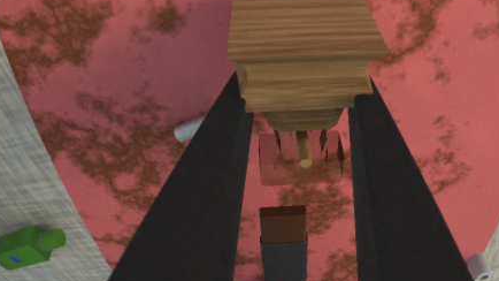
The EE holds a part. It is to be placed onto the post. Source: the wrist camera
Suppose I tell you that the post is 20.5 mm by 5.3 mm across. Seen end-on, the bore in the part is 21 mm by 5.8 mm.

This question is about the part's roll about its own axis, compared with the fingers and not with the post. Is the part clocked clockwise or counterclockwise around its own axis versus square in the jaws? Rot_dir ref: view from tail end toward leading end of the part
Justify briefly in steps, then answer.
Across its leading end, its midline runs from [260, 170] to [339, 166]
Square in the fingers, that would run from [260, 167] to [340, 169]
So it's rolled about 6° counterclockwise
Answer: Counterclockwise

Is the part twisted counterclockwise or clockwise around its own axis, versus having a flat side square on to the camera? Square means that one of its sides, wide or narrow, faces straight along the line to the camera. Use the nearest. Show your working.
Across its leading end, its midline runs from [260, 170] to [339, 166]
Square to the camera, that would run from [260, 167] to [340, 169]
So it's rolled about 5° counterclockwise
Answer: Counterclockwise

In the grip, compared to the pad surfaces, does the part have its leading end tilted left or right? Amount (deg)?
0°

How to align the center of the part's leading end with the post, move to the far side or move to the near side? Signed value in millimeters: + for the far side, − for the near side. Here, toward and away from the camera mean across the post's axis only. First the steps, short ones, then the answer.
Leading end at [300, 168], post at [282, 211]
Gap along the axis ≈ 21.9 mm
Pushed straight on, it lands at [300, 202]
Its miss has a component of 8.1 px to the far side
Scale that way ≈ 1.77 px/mm
Offset = 8.1 / 1.77 = 4.6 mm
Answer: -4.6

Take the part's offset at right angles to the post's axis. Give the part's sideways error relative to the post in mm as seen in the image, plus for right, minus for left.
+7.6 mm

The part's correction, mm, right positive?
-7.6 mm

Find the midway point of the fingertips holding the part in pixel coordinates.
[302, 73]

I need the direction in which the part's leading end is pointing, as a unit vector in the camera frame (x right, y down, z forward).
[-0.01, 0.80, 0.60]

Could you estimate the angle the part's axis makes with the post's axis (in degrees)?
1°
